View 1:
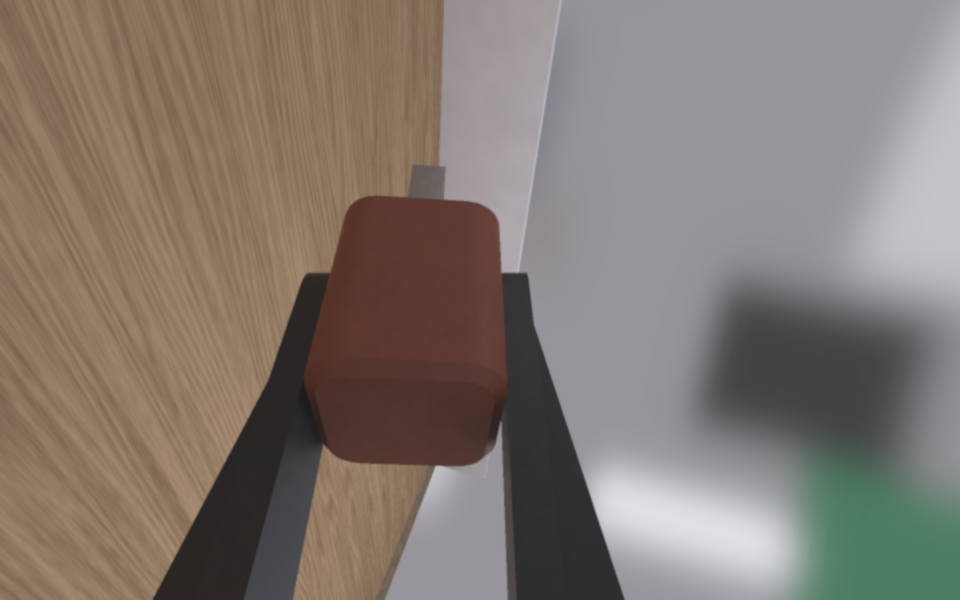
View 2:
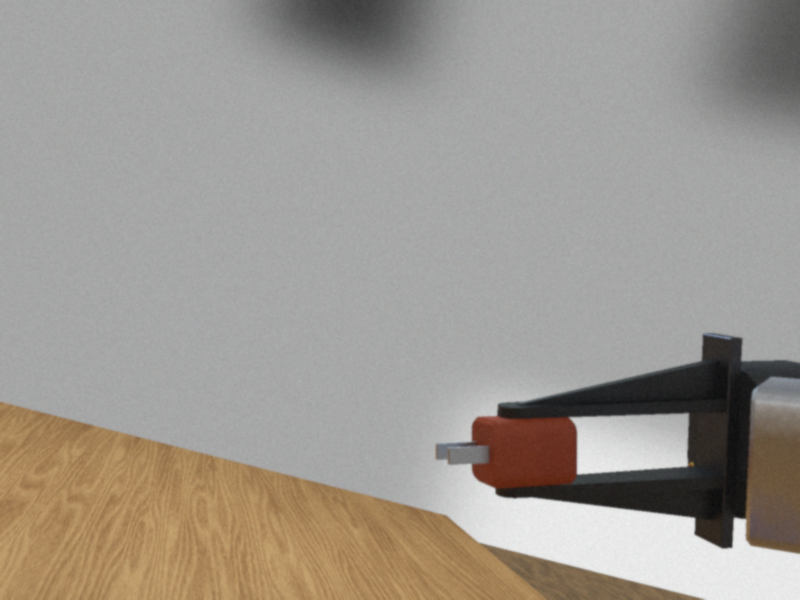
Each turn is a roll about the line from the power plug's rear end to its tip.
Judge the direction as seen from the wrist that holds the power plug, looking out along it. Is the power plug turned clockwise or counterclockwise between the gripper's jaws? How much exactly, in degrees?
4 deg clockwise

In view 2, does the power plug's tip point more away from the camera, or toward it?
Toward

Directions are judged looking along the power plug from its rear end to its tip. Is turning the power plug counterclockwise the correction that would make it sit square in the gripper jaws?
Yes

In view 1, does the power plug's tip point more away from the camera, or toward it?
Away

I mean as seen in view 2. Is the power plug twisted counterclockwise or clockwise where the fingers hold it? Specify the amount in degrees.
4 deg counterclockwise
